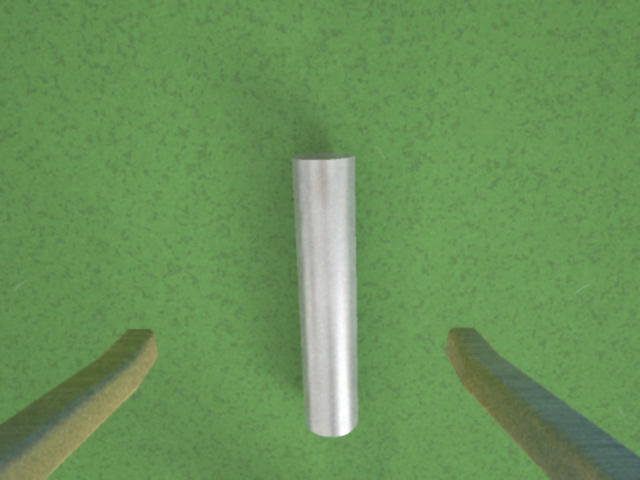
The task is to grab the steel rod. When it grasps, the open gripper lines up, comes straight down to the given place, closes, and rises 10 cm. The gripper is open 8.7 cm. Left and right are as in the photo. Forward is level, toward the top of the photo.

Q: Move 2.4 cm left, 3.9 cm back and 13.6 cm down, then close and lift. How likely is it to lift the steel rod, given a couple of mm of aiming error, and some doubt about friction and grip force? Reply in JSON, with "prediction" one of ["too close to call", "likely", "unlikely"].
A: {"prediction": "unlikely"}

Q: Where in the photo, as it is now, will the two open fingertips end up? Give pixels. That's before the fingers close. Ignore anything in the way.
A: (195, 289) and (340, 289)

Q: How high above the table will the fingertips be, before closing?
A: 1.3 cm
